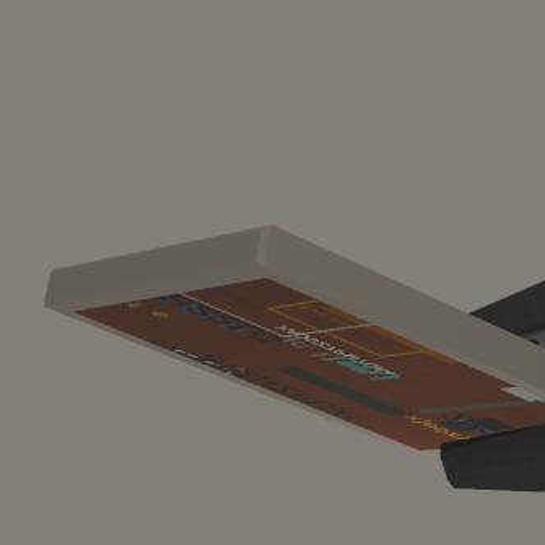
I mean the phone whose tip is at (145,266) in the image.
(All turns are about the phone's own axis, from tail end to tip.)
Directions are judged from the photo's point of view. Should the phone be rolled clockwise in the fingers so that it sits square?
no
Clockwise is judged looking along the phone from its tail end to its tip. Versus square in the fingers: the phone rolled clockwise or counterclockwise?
counterclockwise
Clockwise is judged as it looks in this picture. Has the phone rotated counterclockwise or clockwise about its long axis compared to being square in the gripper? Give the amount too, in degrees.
clockwise, 31°
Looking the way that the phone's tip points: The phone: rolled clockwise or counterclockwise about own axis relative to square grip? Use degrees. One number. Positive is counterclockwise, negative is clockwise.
31
